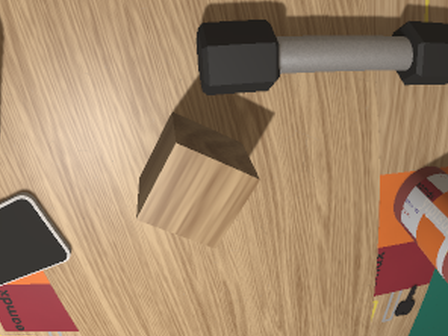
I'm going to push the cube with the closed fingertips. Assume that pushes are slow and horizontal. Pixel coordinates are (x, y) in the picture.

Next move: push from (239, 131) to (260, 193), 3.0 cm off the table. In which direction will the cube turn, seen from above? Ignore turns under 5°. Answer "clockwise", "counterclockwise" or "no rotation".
clockwise
